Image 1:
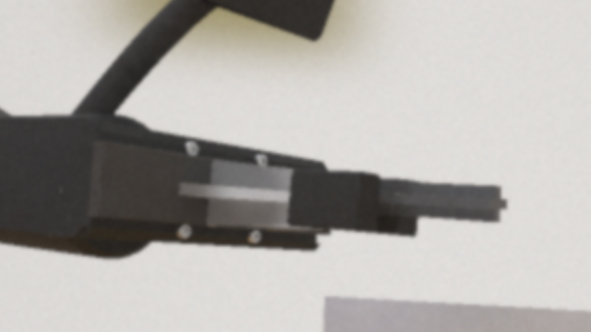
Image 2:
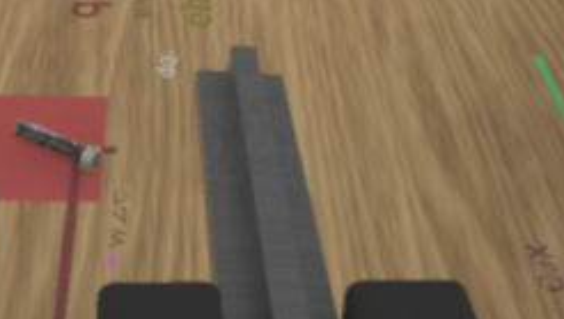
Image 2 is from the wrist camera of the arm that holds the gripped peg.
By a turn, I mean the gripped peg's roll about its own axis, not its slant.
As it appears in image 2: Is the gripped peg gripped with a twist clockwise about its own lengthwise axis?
Yes
